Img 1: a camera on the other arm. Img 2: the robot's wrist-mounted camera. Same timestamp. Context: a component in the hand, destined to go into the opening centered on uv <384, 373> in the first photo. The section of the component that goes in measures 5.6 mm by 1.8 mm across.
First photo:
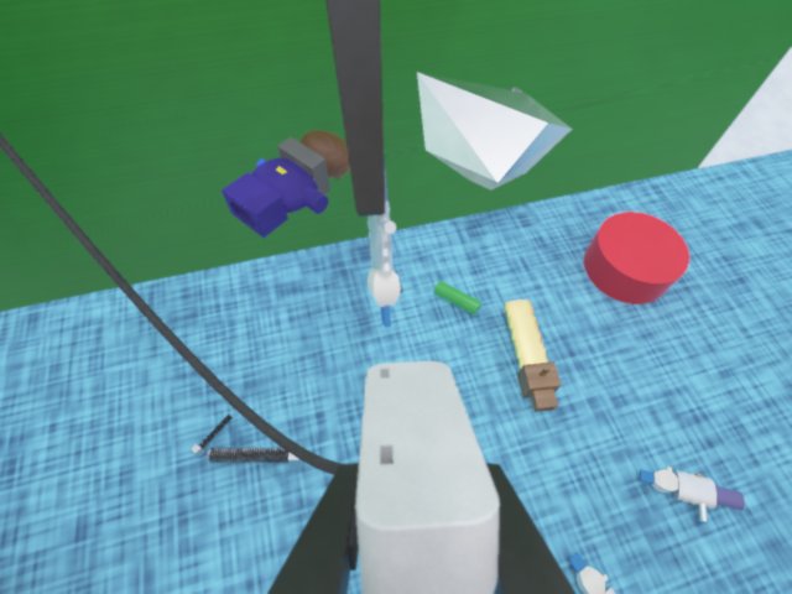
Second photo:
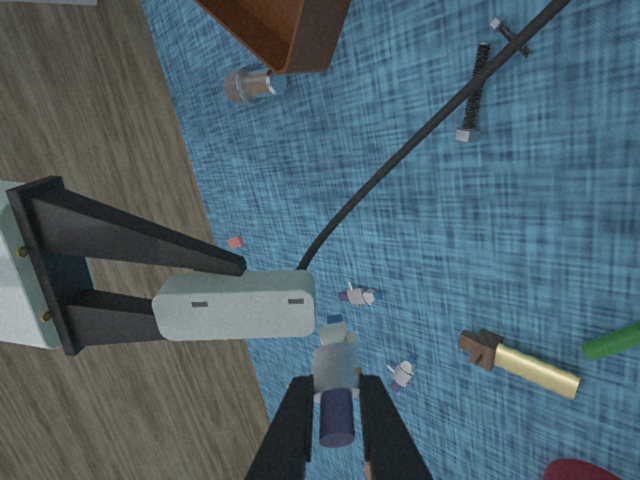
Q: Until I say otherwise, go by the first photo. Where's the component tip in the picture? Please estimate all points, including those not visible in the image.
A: (386, 324)

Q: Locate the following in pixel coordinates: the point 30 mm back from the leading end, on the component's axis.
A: (379, 226)

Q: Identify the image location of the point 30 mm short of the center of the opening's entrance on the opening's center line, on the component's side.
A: (379, 266)

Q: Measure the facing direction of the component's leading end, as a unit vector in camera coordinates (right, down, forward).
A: [0.05, 0.96, 0.27]

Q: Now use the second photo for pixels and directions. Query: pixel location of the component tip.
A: (334, 316)

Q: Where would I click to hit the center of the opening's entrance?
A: (296, 301)

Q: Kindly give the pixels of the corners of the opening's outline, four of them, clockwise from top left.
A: (287, 299), (303, 298), (304, 303), (288, 304)

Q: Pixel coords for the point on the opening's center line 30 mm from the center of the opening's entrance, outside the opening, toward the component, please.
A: (290, 355)

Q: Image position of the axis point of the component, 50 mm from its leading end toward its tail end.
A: (336, 436)

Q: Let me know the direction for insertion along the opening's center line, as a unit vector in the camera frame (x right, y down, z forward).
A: [-0.03, -0.44, 0.90]

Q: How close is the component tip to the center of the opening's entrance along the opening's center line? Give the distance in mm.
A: 9 mm

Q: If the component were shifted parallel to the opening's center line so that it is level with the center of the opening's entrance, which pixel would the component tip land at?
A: (334, 302)

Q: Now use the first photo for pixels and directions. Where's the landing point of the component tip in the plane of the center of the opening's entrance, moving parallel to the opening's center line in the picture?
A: (387, 352)

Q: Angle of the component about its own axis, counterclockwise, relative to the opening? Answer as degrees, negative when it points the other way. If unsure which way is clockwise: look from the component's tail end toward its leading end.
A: 12

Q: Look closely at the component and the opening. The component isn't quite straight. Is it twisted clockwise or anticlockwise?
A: anticlockwise

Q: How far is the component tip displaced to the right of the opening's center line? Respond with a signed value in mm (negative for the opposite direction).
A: 1

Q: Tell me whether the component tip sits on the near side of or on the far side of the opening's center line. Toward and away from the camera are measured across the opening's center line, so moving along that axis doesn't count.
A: Far side

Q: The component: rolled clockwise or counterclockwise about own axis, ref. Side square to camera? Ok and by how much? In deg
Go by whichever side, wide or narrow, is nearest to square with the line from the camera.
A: Can't tell exactly from this view: somewhere between 5° clockwise and 27° counterclockwise. I'd look again from closer, or from another side.

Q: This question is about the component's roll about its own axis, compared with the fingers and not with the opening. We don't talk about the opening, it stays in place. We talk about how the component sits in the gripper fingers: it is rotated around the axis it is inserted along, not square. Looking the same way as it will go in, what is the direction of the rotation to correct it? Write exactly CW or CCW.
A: CW

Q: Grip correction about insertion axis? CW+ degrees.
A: +12°

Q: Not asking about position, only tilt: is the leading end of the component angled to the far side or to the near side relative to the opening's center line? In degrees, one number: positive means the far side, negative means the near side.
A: 1
